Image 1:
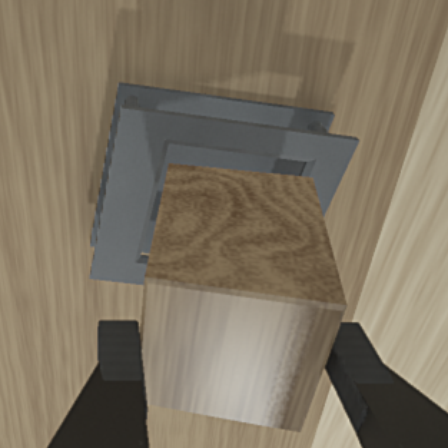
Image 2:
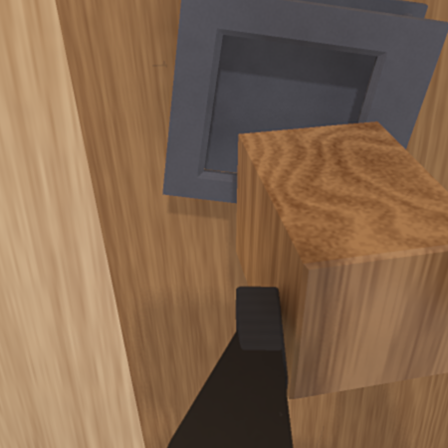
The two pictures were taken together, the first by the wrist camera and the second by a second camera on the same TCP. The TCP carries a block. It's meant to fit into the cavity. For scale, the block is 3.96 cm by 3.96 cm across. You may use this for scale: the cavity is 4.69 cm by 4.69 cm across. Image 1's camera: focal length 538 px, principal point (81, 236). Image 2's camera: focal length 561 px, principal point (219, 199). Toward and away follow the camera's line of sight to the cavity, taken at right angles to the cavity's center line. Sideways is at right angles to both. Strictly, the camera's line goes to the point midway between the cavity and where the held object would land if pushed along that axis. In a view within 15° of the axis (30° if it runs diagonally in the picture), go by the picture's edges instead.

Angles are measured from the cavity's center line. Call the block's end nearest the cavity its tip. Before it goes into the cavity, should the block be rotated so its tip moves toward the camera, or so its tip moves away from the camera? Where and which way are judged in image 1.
It should be rotated so its tip moves toward the camera.
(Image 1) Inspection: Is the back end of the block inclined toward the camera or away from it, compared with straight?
The back end is inclined 6° toward the camera.
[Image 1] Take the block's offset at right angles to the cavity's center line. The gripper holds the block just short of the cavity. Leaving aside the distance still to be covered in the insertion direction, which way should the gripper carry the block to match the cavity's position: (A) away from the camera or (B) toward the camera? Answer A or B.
A
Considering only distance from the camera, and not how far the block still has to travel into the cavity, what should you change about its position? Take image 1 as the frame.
Move it farther from the camera
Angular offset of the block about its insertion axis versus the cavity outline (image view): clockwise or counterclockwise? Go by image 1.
counterclockwise
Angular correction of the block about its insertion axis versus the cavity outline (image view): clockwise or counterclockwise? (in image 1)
clockwise
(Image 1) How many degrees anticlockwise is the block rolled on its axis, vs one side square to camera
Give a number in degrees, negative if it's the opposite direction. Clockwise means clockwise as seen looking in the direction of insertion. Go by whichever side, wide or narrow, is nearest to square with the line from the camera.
-8
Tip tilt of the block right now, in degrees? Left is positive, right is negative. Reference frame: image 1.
-11°
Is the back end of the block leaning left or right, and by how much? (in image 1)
Left, 11°
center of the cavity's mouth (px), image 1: (219, 214)
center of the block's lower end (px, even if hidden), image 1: (228, 227)
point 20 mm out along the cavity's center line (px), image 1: (231, 248)
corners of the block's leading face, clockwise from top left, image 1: (171, 164), (308, 178), (280, 284), (161, 267)
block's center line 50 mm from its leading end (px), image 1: (227, 343)
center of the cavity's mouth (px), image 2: (285, 119)
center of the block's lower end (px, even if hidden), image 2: (302, 187)
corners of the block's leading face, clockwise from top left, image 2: (240, 135), (372, 123), (354, 232), (238, 246)
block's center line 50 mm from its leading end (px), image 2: (375, 307)
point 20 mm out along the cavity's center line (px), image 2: (291, 148)
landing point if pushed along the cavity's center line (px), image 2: (294, 149)
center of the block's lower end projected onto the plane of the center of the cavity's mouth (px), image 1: (213, 187)
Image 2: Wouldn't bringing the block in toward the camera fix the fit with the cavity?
Yes
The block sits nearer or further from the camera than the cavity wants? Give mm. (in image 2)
Further, 11.2 mm.
